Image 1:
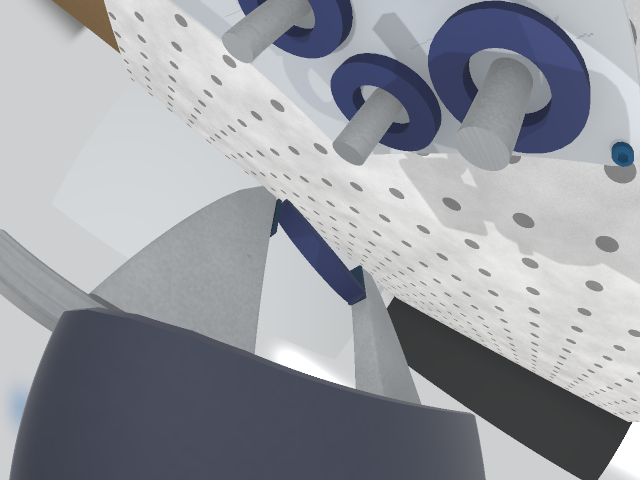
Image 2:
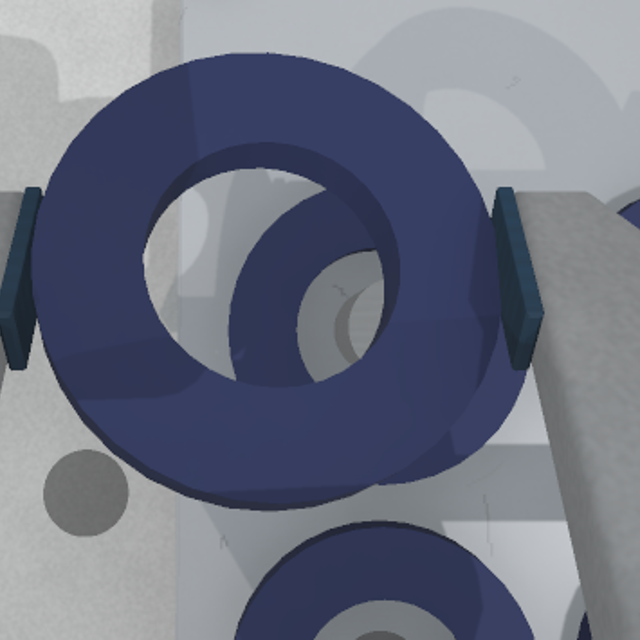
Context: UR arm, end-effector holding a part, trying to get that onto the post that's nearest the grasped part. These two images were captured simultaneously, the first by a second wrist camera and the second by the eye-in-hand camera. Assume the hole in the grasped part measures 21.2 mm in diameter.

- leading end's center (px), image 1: (326, 245)
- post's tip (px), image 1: (347, 153)
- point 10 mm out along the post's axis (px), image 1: (329, 179)
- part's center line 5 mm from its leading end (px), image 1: (314, 255)
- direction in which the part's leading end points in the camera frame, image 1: [0.76, -0.64, -0.05]
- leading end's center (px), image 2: (264, 280)
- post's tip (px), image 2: (399, 327)
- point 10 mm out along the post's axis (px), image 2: (411, 325)
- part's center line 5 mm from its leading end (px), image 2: (273, 261)
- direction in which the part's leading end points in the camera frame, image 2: [-0.15, 0.38, 0.92]
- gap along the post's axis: 25.0 mm
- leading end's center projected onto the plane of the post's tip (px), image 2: (264, 294)
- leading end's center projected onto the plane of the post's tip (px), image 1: (369, 183)
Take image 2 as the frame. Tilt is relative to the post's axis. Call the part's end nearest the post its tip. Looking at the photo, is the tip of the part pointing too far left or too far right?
It's pointing too far left.
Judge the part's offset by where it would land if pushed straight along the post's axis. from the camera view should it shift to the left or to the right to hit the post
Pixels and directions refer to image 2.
to the right
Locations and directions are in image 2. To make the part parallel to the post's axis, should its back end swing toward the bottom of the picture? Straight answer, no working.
yes
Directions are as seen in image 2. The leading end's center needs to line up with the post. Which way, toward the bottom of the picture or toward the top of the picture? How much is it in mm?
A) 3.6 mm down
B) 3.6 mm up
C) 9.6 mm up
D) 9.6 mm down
A
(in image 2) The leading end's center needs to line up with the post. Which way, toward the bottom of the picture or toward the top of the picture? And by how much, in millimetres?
down, 3.6 mm
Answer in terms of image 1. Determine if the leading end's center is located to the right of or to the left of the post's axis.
right
